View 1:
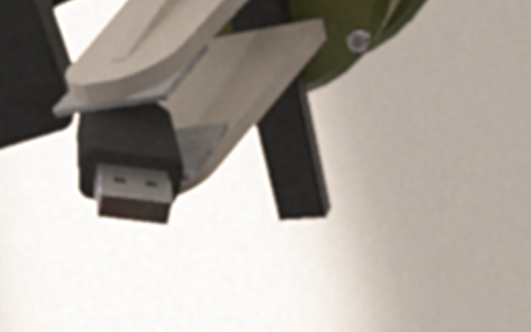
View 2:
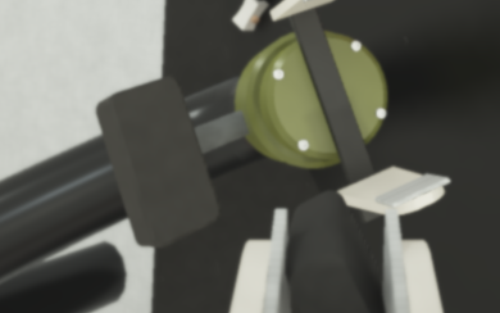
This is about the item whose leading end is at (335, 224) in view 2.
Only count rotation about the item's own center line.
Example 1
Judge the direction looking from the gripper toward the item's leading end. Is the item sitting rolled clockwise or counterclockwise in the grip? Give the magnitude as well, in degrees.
counterclockwise, 27°
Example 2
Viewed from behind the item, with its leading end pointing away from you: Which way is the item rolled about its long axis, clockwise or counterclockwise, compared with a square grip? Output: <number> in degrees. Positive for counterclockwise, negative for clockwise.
27
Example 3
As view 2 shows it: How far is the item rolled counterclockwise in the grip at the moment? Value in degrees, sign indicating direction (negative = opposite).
27
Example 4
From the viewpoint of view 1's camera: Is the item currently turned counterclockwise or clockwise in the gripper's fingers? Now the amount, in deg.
clockwise, 27°
